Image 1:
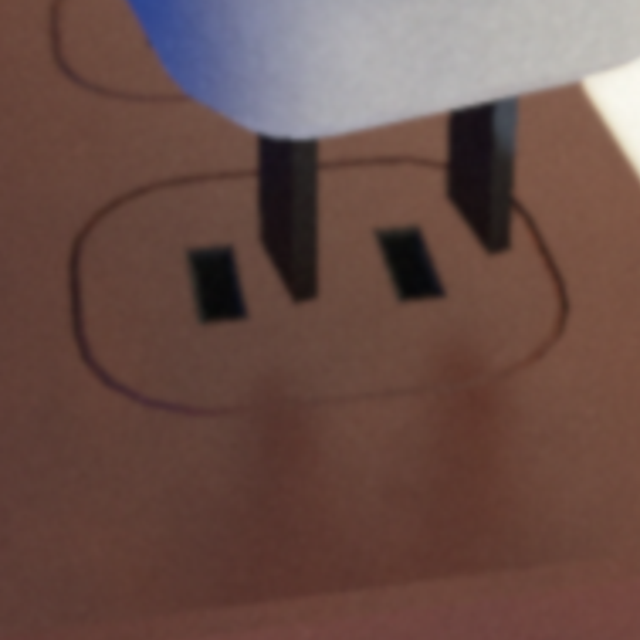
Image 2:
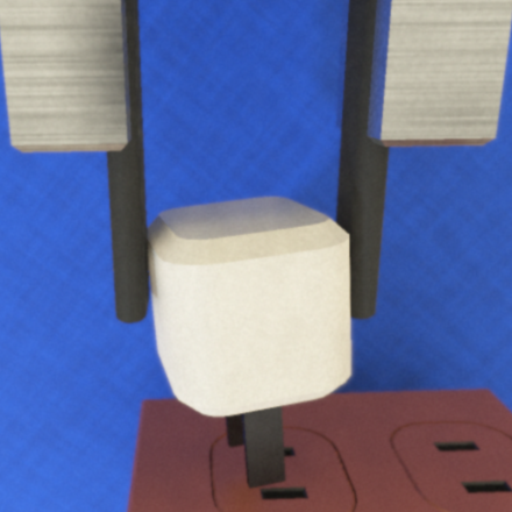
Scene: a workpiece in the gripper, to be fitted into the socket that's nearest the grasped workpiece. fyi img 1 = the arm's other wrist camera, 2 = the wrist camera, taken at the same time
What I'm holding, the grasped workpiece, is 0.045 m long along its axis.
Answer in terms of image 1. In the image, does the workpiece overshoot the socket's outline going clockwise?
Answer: No.

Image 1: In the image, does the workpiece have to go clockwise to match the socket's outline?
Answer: Yes.

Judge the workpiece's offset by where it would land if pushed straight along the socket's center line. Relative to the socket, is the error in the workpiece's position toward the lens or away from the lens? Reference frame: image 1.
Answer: Toward the lens

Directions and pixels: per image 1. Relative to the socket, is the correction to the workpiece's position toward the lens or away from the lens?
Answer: Away from the lens

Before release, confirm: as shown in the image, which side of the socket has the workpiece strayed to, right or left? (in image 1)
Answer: Right

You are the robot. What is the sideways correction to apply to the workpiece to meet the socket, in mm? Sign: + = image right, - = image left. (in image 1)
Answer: -4.5 mm

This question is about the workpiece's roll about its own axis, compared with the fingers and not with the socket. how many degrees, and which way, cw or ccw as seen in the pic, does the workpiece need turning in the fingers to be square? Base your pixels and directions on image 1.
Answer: 11.0° cw

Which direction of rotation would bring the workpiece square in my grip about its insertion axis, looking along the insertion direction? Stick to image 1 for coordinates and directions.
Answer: Clockwise

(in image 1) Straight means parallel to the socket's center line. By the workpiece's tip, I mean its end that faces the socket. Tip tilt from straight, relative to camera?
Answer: 3.5° away from the camera.

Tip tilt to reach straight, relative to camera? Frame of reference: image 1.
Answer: 3.5° toward the camera.

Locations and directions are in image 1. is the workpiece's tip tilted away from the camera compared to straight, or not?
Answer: yes
